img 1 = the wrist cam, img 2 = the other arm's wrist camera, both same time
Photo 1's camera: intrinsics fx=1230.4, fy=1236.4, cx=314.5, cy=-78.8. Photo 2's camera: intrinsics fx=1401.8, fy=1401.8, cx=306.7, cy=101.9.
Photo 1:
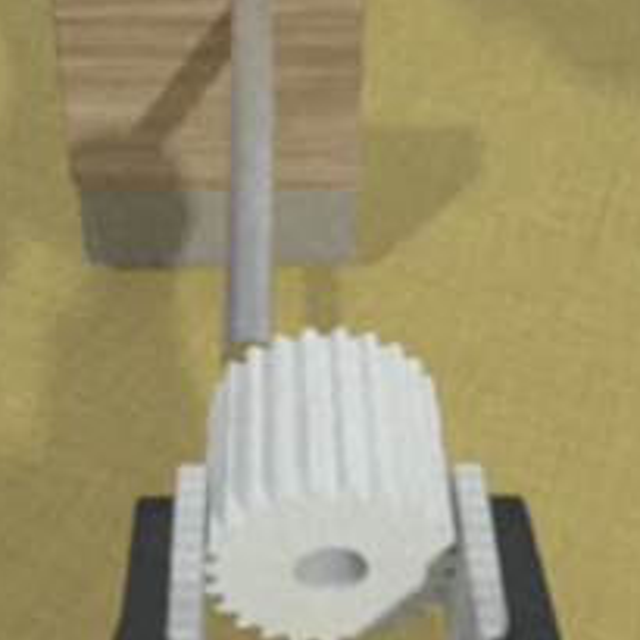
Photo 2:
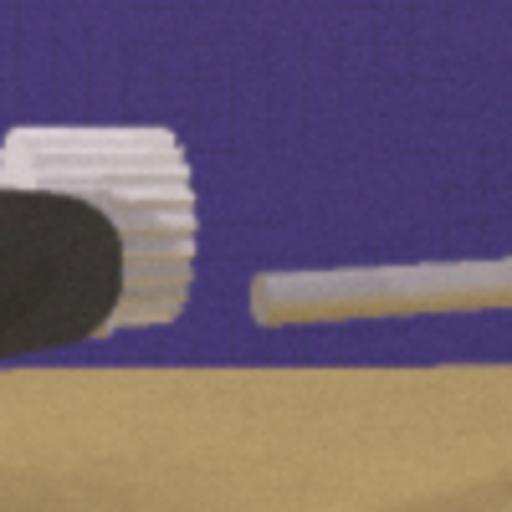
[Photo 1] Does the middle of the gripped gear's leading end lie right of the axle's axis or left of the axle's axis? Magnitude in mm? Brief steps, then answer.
Leading end at (322, 408), axle at (247, 358)
Gap along the axis ≈ 14.1 mm
Pushed straight on, it lands at (316, 289)
Its miss has a component of 70.5 px right
Scale that way ≈ 9.85 px/mm
Offset = 70.5 / 9.85 = 7.2 mm
So: Right, 7.2 mm
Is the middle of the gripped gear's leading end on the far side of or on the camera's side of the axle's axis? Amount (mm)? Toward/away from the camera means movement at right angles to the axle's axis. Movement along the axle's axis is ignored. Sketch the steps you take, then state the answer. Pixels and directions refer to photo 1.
Photo 1: leading end at (322, 408), axle at (247, 358)
Photo 2: leading end at (161, 224), axle at (260, 299)
Let g be the gap along the axis, d the offset away from photo 1's camera, and s the offset to the right in photo 1
s ≈ 7.2 mm
In photo 1 it looks 4.2 mm out along the axis: 0.75 g + 0.66 d - 0.02 s = 4.2
In photo 2 it looks -8.5 mm across the axis (down is positive): 0.99 d + 0.13 s = -8.5
Solving: g = 14.2 mm, d = -9.5 mm
So: Camera's side, 9.5 mm
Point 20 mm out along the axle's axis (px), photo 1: (245, 538)
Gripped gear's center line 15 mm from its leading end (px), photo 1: (330, 567)
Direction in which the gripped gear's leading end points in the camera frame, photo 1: [-0.04, -0.49, 0.87]
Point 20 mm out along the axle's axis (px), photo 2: (88, 311)
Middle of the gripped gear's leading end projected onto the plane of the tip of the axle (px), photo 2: (284, 219)
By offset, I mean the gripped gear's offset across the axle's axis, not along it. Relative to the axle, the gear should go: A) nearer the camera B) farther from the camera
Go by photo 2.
B
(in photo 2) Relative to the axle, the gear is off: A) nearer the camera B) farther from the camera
A
